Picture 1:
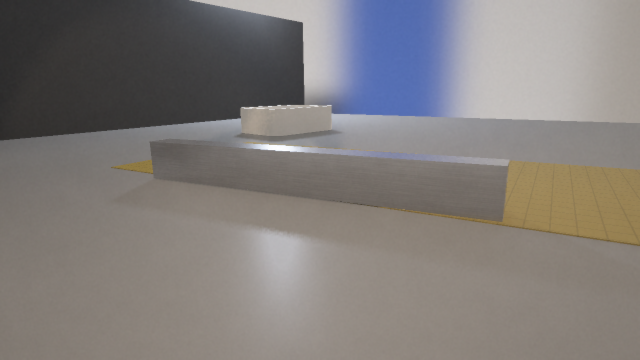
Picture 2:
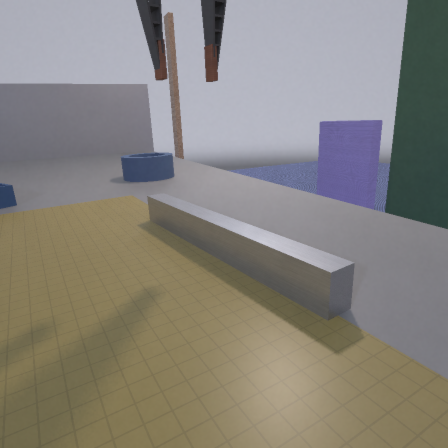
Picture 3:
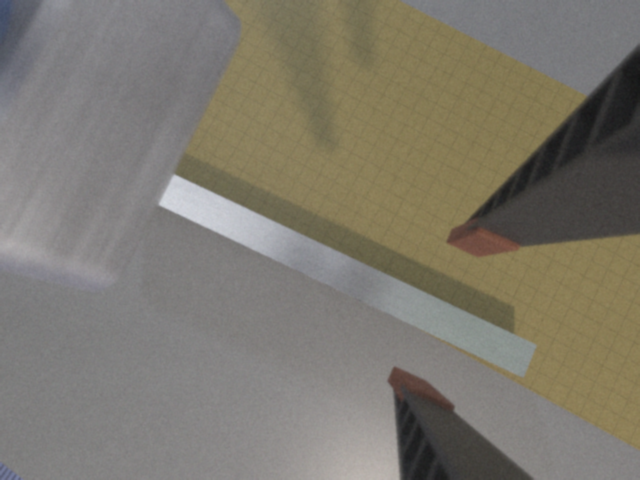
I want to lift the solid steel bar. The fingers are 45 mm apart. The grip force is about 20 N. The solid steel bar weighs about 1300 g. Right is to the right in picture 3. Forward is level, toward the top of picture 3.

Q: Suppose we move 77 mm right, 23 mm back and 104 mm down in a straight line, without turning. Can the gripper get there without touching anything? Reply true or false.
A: true
